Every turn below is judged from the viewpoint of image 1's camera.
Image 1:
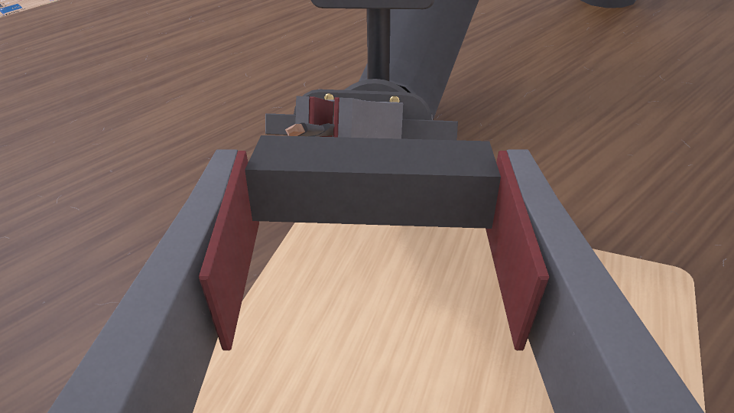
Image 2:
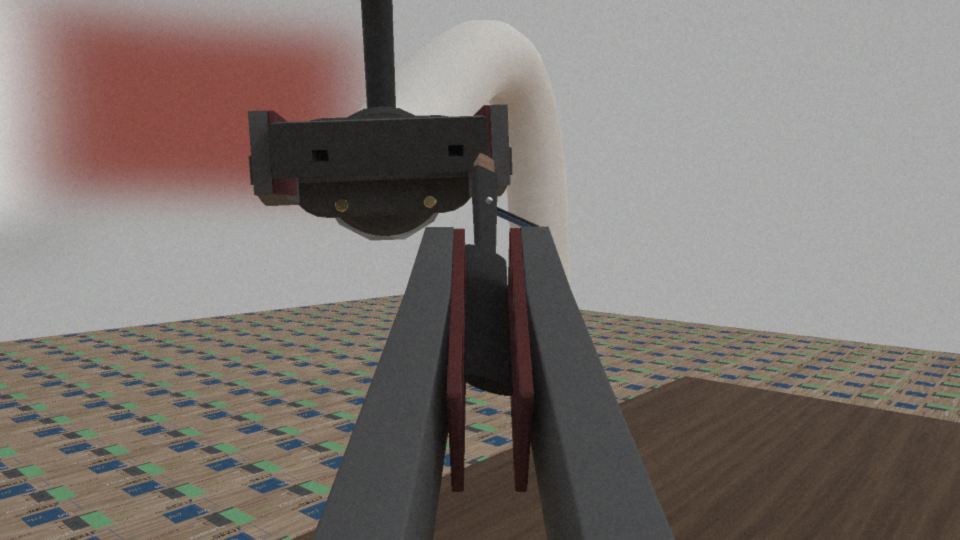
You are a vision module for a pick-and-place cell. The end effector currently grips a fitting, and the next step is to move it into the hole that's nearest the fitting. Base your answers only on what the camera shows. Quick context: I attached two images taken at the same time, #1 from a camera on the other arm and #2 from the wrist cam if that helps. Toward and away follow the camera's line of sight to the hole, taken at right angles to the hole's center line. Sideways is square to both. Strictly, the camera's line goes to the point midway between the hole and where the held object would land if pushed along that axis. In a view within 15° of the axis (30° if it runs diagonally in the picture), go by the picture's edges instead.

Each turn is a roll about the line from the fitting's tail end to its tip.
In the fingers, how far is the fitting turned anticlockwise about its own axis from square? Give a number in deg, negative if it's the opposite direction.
28.5

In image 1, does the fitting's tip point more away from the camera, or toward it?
toward
